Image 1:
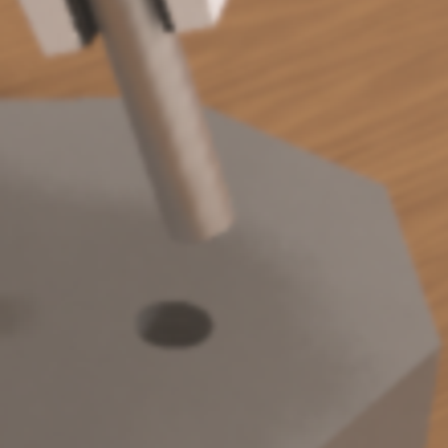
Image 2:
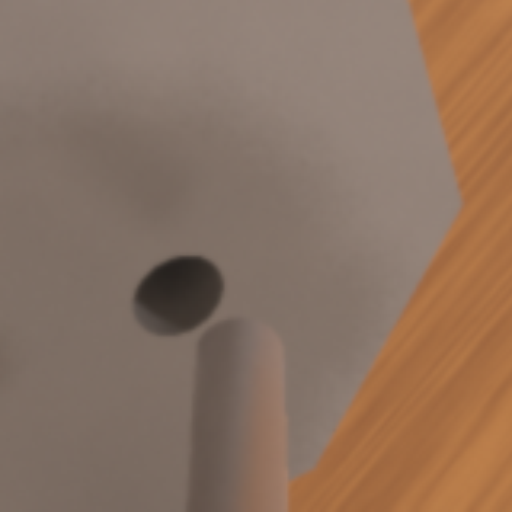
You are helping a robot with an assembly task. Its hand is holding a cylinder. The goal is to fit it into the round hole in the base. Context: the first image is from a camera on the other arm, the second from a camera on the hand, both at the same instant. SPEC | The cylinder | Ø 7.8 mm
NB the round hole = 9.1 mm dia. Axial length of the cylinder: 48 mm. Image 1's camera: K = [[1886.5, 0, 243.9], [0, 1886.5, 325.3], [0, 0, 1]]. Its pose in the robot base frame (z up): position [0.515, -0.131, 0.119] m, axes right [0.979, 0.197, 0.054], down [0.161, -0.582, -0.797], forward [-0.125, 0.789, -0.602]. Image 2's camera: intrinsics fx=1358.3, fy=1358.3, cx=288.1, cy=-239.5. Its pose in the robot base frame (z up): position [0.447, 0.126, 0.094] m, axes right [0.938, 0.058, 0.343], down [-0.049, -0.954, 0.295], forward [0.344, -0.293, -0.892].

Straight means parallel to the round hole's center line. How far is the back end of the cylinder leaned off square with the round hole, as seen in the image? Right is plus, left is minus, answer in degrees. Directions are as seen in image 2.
-17°
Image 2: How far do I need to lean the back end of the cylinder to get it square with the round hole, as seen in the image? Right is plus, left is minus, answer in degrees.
17°
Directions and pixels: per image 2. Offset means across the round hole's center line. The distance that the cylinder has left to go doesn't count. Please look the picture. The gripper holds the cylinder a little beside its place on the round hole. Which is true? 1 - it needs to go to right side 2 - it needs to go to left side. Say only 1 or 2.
2
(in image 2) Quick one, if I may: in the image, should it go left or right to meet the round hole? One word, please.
left
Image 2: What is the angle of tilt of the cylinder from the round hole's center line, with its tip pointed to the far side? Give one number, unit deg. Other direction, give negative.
8
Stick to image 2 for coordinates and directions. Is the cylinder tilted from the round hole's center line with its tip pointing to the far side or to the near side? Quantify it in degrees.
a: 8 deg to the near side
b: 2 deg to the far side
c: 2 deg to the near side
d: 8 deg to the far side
d
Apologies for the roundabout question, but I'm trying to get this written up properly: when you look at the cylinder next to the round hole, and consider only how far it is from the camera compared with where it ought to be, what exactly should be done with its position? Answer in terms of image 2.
Move it farther from the camera
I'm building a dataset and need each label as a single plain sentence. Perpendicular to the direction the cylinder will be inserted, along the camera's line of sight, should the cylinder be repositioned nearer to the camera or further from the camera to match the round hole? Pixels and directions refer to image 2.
It should be repositioned further from the camera.
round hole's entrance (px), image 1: [173, 324]
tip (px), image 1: [201, 227]
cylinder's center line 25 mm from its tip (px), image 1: [136, 26]
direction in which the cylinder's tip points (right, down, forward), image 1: [0.26, 0.81, 0.52]
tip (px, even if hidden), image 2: [239, 351]
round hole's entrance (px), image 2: [178, 296]
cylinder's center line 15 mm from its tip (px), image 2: [237, 485]
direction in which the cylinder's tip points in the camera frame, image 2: [-0.02, -0.29, 0.96]
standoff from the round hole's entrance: 11.9 mm
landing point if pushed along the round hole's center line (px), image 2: [201, 266]
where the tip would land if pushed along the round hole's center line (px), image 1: [197, 312]
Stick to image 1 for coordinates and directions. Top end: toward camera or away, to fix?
toward
